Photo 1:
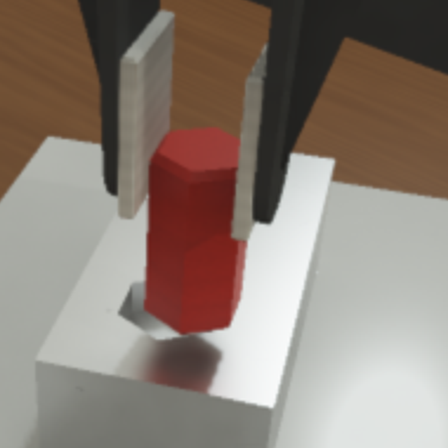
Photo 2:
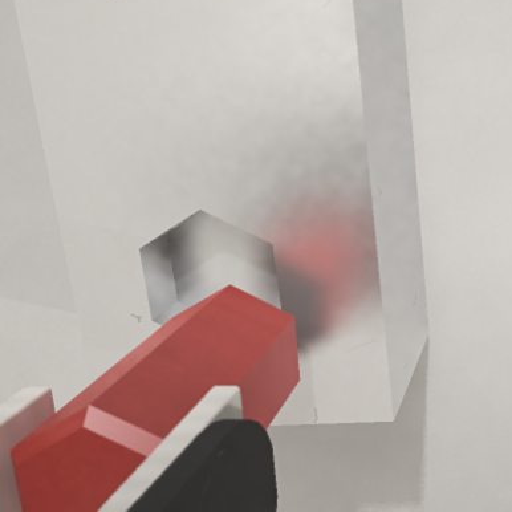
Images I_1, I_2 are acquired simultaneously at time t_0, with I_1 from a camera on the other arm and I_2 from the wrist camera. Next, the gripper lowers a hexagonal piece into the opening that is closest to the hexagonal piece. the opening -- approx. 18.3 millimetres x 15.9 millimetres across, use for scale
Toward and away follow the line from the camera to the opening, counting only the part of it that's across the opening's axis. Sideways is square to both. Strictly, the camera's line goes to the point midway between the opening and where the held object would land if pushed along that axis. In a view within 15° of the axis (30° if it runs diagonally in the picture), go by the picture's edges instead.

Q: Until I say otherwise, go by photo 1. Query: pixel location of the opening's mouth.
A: (171, 306)
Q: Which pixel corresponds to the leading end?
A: (192, 309)
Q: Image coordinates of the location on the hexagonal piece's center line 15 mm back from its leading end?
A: (198, 229)
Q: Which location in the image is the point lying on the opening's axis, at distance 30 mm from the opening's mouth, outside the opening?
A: (180, 143)
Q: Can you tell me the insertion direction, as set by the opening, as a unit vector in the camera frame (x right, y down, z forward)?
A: [-0.04, 0.79, 0.62]
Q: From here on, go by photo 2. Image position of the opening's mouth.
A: (211, 282)
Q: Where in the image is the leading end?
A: (241, 344)
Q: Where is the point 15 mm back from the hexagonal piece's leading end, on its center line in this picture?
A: (178, 412)
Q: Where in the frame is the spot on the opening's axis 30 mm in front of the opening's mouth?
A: (46, 409)
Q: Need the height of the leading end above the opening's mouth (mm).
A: 4.8
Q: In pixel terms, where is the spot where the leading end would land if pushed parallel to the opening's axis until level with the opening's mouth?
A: (257, 327)
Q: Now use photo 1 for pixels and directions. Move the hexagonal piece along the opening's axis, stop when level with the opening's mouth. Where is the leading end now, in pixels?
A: (191, 333)
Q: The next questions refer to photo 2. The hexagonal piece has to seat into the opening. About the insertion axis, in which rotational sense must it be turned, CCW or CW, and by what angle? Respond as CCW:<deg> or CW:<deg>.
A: CCW:2
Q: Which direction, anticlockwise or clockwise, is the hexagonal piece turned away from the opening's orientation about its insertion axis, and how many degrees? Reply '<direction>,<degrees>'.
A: clockwise,2
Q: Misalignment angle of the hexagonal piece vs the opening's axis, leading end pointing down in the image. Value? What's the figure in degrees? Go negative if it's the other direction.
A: -1
